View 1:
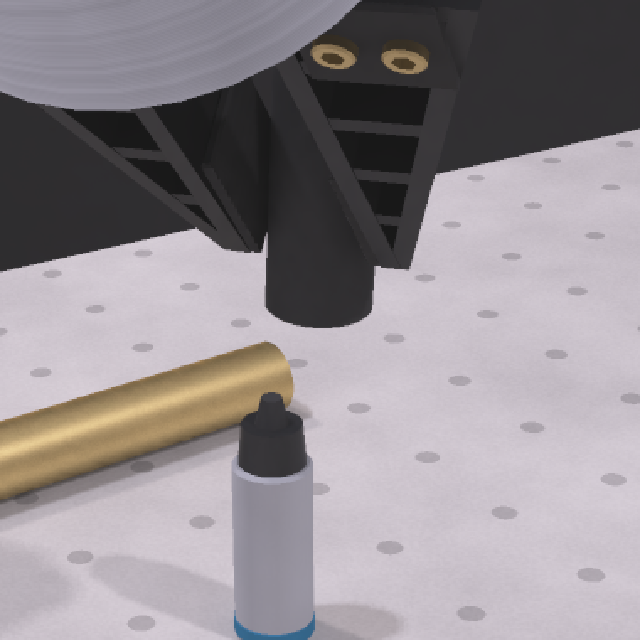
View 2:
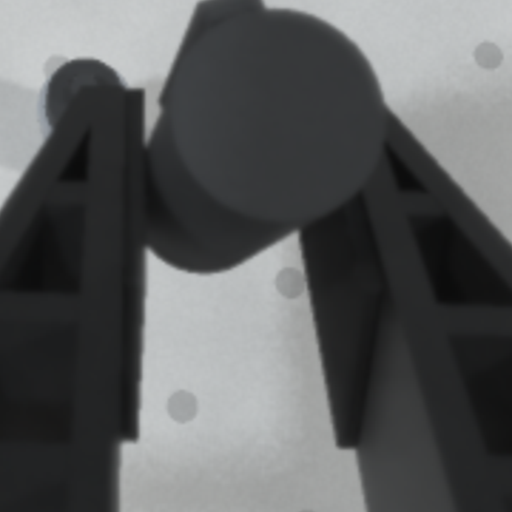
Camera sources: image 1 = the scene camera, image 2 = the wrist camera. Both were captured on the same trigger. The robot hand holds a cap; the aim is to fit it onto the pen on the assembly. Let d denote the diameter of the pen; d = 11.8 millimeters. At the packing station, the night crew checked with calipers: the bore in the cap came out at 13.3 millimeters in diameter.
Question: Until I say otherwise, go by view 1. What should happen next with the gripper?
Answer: Tilt the cap's tail end 2 degrees left, pivoting on its lower end. Move the cap 8 mm left and 22 mm away from the camera. Then push it straight on.
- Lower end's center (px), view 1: [318, 306]
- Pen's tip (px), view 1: [271, 397]
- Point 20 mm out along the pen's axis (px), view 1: [270, 288]
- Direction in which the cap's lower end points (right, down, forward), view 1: [0.02, 0.89, 0.45]
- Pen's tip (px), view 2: [84, 86]
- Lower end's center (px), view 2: [202, 199]
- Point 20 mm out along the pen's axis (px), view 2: [82, 48]
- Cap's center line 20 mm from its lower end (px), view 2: [227, 171]
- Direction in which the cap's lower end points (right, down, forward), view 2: [-0.06, 0.28, 0.96]
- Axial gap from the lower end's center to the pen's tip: 26 mm
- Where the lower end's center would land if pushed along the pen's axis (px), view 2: [187, 228]
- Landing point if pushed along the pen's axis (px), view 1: [318, 459]
